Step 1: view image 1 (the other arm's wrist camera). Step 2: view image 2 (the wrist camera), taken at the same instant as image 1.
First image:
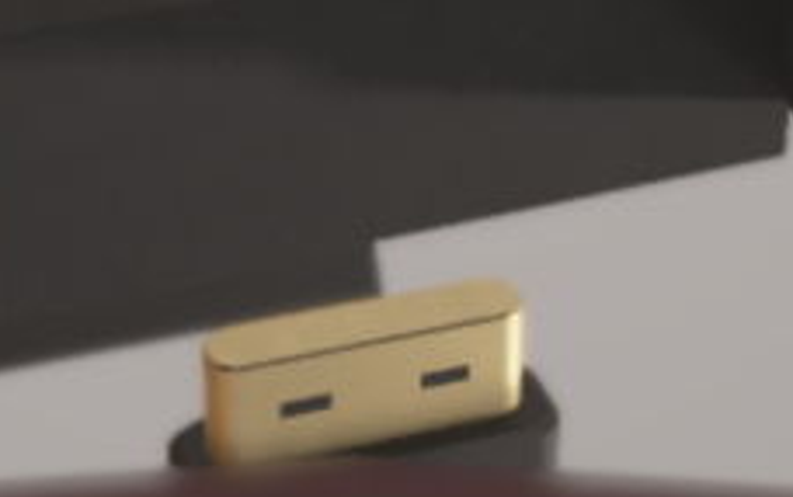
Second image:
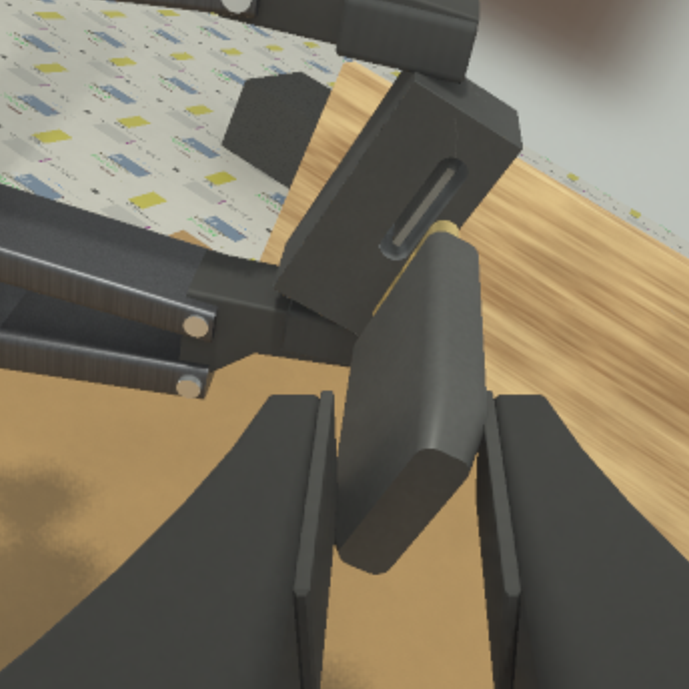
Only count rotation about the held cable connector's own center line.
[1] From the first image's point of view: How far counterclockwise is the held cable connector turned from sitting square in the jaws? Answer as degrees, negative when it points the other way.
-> 30
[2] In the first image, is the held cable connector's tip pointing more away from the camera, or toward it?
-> toward
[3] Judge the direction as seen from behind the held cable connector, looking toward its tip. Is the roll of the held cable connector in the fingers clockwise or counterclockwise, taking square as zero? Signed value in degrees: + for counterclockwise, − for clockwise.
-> -30
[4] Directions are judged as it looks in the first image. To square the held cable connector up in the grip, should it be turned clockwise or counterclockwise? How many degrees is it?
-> clockwise, 30 deg
